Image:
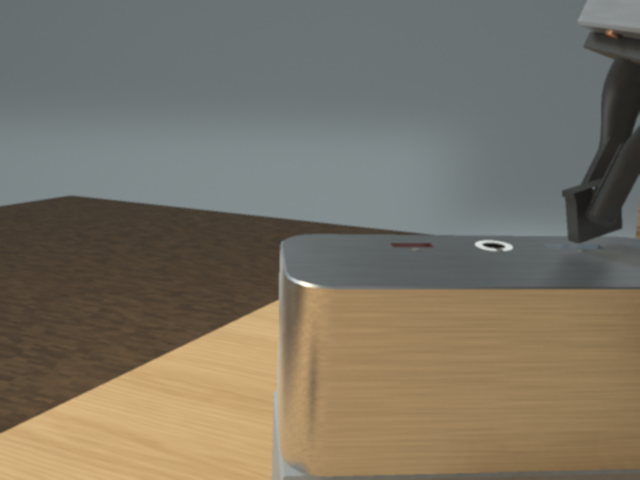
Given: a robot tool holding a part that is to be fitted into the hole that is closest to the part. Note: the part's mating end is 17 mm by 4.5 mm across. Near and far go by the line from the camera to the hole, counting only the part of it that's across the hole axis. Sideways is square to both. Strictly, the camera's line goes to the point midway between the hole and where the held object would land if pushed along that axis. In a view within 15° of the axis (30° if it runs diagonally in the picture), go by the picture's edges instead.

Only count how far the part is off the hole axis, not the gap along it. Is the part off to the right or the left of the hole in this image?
The right
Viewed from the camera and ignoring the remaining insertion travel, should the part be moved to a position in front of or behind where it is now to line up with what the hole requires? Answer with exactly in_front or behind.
in_front
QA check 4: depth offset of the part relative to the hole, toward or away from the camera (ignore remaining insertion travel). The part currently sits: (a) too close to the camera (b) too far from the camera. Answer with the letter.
b
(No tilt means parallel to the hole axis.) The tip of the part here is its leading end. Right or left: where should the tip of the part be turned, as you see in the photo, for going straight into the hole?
left
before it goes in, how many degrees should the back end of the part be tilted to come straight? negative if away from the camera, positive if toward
-5°
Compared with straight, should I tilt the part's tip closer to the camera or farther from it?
Closer to the camera.
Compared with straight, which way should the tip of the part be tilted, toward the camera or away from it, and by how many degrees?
Toward the camera, 5°
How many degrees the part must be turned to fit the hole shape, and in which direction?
19° clockwise
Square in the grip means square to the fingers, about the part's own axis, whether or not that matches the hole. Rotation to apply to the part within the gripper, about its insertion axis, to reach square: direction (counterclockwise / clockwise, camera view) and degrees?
clockwise, 29°
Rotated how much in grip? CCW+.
+29°
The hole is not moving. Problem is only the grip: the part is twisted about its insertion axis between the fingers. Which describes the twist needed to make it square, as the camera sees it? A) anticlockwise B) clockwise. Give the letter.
B
